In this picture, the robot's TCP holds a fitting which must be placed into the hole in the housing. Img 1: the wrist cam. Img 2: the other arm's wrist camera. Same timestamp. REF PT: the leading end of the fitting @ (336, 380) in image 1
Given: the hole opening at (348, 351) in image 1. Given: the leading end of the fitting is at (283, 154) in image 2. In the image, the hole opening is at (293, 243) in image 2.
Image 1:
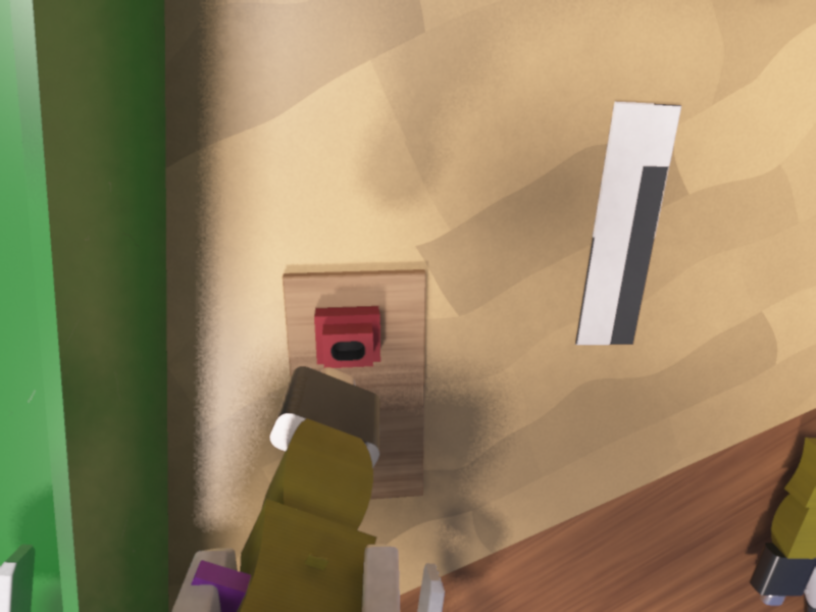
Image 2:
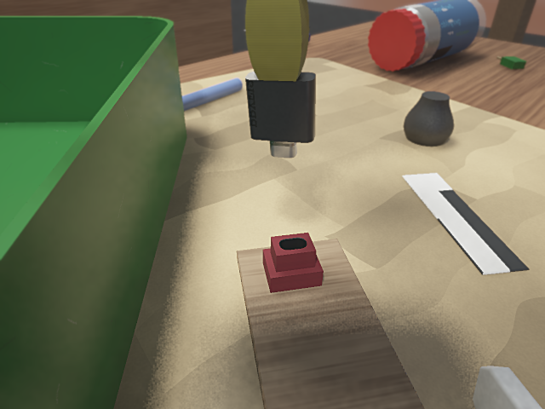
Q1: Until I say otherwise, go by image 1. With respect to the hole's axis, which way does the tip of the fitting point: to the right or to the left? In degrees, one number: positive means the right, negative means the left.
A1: 4
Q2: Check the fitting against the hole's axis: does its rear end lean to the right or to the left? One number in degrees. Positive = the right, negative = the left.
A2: -4
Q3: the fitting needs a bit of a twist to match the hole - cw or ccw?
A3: ccw
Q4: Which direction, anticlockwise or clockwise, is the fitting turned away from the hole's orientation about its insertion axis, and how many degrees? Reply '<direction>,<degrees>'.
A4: clockwise,25
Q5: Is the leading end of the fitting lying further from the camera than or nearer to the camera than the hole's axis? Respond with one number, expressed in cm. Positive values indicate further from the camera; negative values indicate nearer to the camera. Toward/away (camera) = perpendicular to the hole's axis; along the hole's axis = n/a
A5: -0.63
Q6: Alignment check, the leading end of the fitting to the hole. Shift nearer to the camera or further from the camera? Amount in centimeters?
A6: 0.63 cm further
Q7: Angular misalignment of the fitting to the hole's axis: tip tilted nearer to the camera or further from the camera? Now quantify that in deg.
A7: 0°
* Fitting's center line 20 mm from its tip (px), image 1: (325, 444)
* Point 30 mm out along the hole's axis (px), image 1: (349, 423)
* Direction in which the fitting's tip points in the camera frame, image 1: [-0.04, -0.35, 0.93]
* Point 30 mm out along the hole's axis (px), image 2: (298, 148)
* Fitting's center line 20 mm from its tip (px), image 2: (280, 77)
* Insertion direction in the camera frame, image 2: [-0.01, 0.82, 0.57]
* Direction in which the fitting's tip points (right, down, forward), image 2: [0.05, 0.81, 0.58]
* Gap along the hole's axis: 2.55 cm
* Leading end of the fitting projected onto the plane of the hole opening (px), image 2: (281, 230)
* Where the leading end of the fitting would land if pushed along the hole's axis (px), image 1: (338, 325)
